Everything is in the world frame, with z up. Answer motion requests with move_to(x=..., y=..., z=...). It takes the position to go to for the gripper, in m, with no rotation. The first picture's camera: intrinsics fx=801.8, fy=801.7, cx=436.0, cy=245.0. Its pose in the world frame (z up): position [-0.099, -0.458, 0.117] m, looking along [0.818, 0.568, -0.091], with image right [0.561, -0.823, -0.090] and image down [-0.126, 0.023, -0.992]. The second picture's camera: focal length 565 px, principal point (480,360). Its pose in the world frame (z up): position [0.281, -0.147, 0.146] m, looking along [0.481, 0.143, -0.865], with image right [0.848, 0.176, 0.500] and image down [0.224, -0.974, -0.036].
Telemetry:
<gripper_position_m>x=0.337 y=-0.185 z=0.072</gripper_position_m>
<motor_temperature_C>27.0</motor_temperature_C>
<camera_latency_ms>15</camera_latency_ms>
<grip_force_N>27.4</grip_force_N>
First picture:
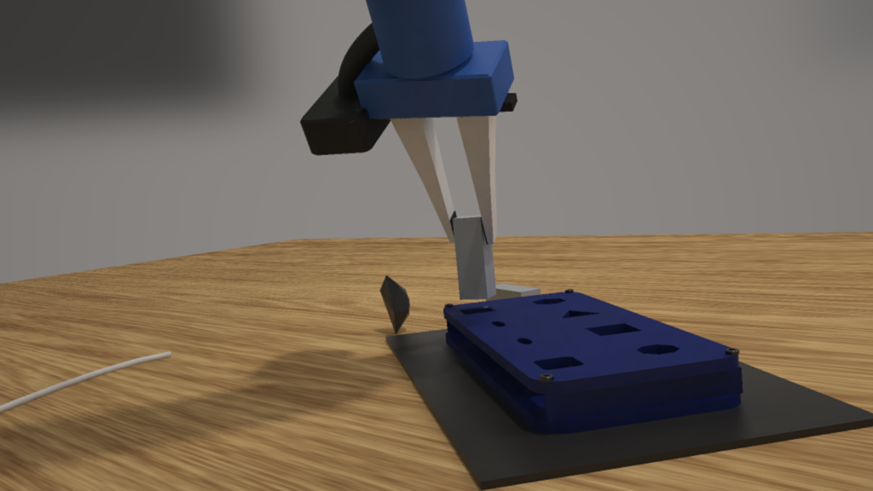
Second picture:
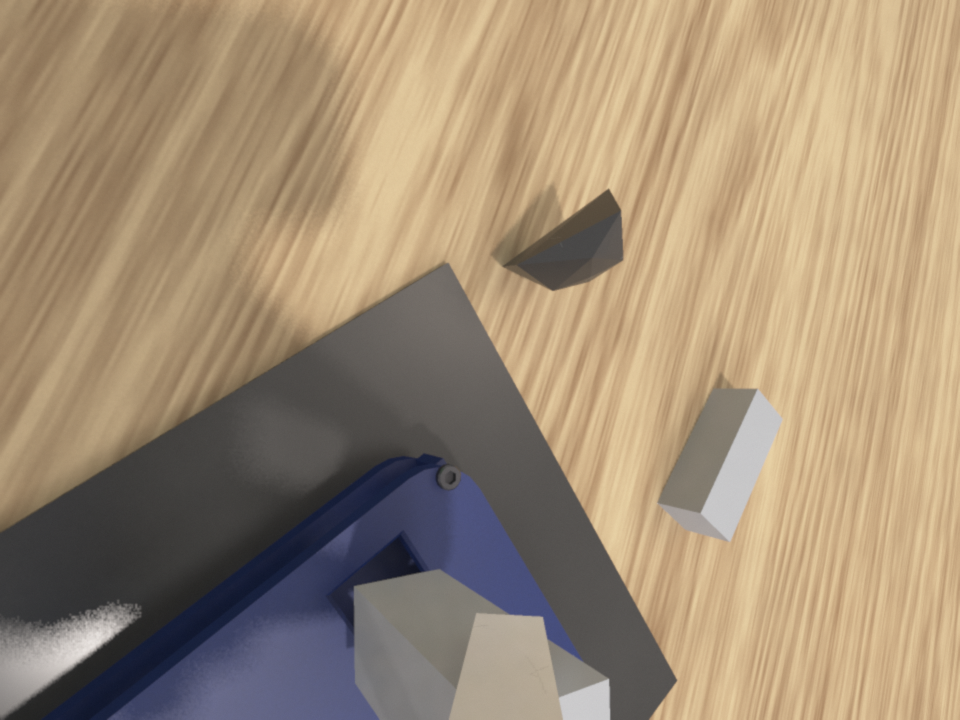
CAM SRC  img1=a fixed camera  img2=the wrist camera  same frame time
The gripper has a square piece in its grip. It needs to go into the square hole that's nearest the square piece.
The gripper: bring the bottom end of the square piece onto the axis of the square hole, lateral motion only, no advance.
move_to(x=0.338, y=-0.183, z=0.072)
